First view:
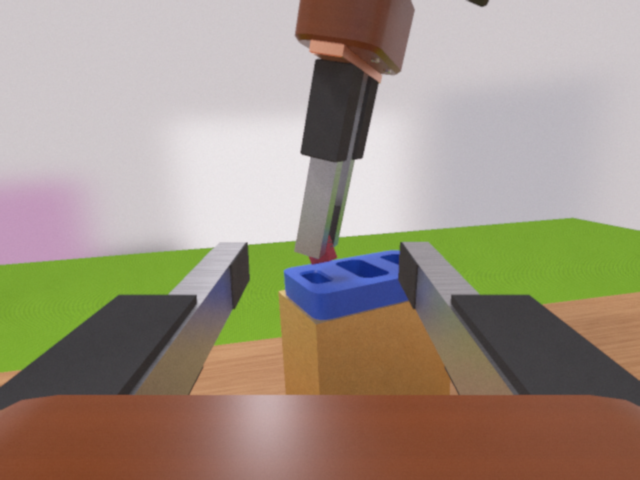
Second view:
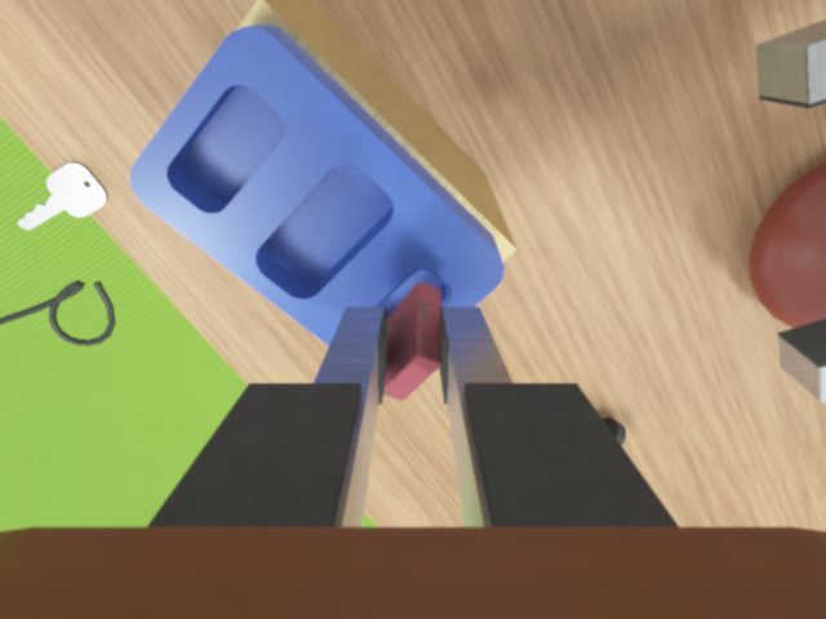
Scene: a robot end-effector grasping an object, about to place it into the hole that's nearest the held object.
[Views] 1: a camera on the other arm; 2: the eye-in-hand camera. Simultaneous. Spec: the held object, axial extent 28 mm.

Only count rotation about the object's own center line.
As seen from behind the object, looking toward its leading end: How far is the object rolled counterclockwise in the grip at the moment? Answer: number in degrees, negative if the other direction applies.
-30

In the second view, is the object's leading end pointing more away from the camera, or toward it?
away
